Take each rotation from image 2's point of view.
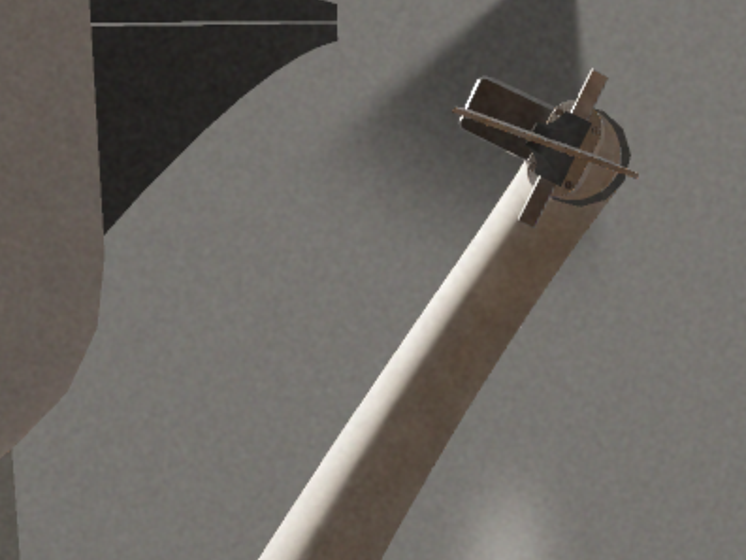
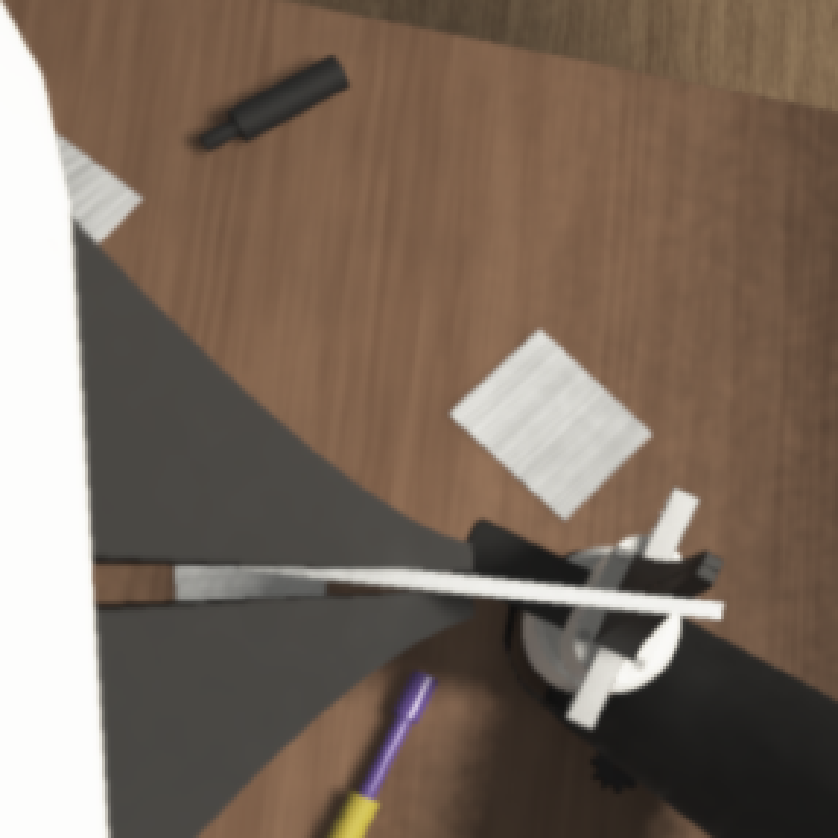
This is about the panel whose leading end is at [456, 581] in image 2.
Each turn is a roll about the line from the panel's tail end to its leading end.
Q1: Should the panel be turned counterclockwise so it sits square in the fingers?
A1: yes
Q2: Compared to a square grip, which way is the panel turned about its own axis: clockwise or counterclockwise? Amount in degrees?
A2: clockwise, 7 degrees
